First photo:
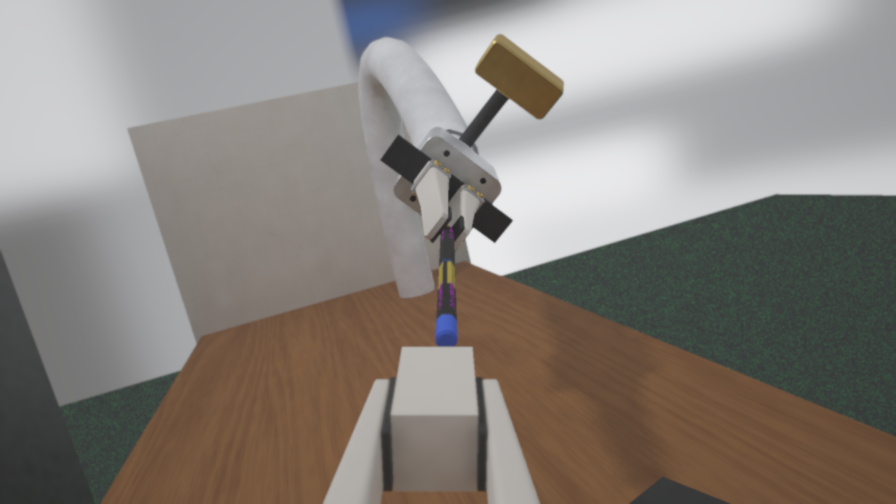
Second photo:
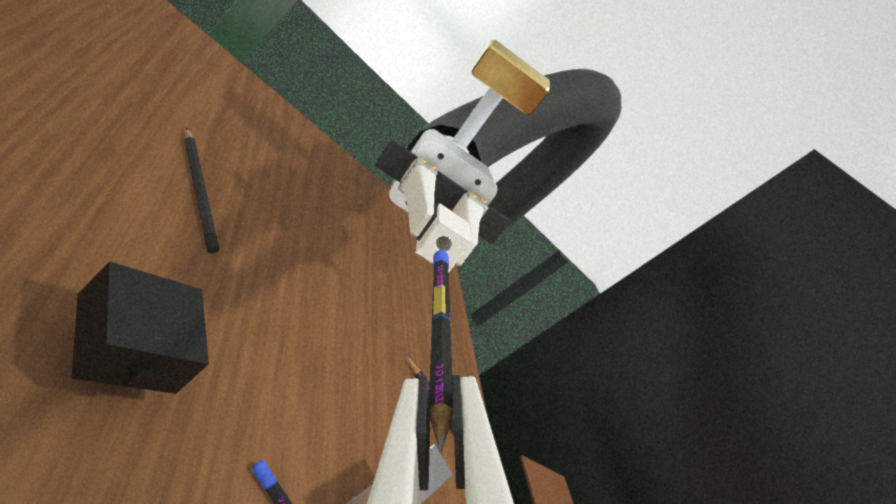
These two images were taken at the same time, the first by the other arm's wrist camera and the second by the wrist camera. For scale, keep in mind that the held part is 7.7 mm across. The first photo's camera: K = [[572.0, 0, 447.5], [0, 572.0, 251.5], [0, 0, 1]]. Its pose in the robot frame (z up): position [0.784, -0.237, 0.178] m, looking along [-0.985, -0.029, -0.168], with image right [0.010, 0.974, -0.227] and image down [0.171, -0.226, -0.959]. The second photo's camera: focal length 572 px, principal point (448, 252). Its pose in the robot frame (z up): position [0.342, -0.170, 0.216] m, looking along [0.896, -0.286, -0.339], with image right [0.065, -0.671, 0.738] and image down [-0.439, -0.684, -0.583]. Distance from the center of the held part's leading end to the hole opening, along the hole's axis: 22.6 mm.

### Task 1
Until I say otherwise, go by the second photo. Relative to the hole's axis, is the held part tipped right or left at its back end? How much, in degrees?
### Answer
0°
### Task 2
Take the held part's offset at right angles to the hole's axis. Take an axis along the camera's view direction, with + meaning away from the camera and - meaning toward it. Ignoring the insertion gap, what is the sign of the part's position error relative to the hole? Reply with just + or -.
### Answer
-
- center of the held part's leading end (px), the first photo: (446, 341)
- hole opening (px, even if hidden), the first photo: (441, 374)
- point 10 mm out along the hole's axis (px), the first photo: (441, 358)
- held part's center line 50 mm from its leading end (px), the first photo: (446, 287)
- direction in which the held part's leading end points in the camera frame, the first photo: [0.00, 0.32, -0.95]
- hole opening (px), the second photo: (443, 244)
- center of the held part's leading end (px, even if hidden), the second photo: (441, 256)
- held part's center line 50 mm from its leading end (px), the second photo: (440, 296)
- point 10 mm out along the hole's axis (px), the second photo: (443, 249)
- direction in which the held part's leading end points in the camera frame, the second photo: [-0.01, -0.32, 0.95]
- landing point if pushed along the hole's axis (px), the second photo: (441, 242)
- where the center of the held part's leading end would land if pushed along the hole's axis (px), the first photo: (446, 375)
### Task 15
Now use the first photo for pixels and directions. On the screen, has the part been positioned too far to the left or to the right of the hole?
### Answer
It has been positioned too far to the right.
